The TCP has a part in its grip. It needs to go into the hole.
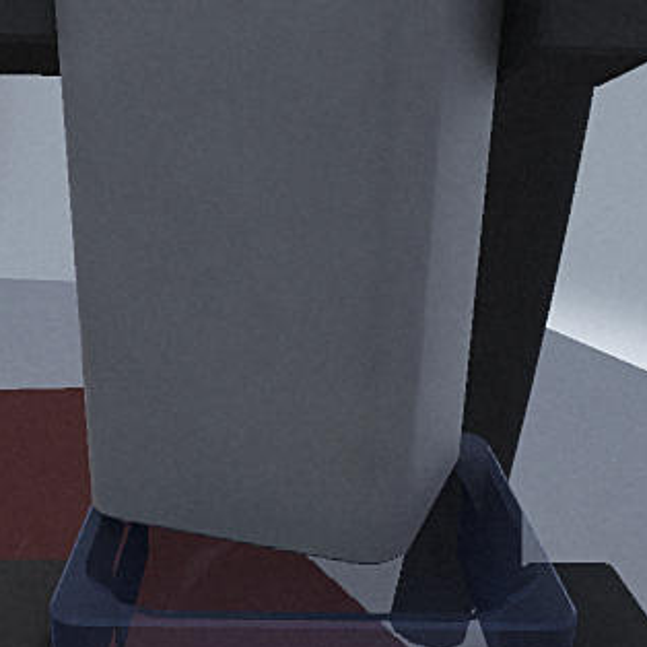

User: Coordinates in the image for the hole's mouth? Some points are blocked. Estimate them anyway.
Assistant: (308, 506)
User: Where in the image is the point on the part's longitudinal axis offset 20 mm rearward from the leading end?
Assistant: (291, 268)
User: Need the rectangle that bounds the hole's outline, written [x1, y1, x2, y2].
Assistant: [99, 438, 526, 600]
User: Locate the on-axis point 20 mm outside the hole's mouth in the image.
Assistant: (314, 286)
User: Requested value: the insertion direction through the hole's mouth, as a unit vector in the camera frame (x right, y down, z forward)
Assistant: [-0.02, 0.91, 0.42]
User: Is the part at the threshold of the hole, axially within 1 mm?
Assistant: yes
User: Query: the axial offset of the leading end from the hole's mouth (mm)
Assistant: 0.2
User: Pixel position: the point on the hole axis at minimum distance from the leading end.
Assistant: (308, 504)
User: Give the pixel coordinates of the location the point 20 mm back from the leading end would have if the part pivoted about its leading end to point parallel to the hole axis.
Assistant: (291, 268)
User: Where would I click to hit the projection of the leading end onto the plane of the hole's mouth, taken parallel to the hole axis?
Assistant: (287, 479)
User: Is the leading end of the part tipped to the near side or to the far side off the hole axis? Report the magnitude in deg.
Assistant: 0.0 degrees
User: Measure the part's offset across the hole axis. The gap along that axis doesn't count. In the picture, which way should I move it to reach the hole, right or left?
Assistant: right
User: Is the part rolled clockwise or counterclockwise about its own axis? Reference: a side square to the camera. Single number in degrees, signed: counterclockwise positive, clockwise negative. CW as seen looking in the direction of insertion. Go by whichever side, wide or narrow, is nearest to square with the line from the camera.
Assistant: -19.8
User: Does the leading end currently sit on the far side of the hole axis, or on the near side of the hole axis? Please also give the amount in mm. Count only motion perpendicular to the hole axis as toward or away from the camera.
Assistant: 5.9 mm to the far side
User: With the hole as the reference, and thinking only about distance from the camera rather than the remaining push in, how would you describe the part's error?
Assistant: Further from the camera than the target
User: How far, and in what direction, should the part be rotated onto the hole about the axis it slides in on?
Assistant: 20.6 degrees counterclockwise
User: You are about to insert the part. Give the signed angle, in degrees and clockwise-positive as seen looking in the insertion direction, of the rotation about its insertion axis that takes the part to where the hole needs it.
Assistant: -20.6°
